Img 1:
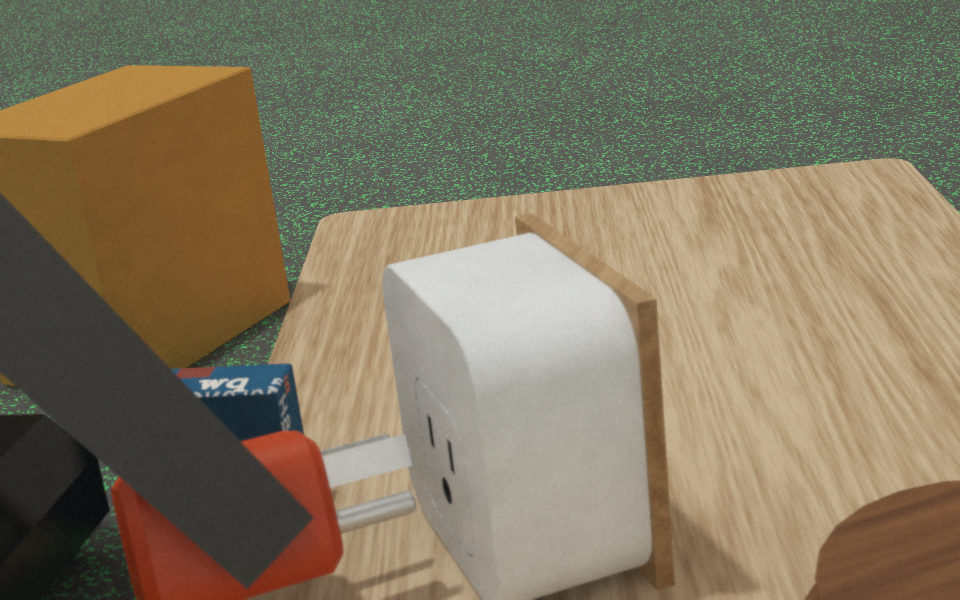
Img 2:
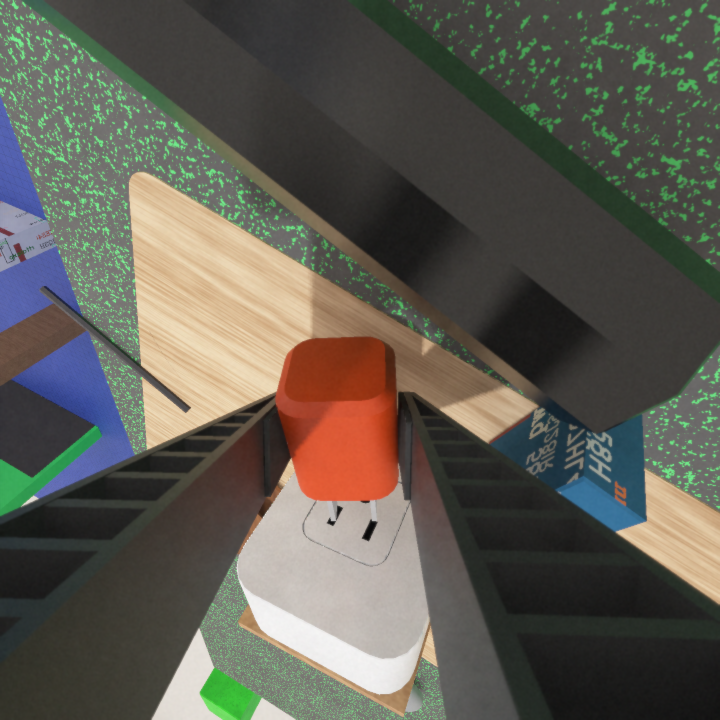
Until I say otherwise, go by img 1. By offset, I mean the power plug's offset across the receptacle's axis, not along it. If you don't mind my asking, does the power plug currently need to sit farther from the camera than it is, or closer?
farther
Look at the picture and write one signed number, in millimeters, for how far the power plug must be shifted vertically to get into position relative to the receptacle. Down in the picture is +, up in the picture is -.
+0.6 mm
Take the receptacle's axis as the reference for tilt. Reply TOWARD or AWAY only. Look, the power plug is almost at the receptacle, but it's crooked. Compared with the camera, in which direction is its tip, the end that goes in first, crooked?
AWAY
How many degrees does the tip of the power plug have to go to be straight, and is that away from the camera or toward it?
4°, toward the camera
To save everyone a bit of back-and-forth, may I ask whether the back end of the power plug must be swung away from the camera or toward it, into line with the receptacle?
Away
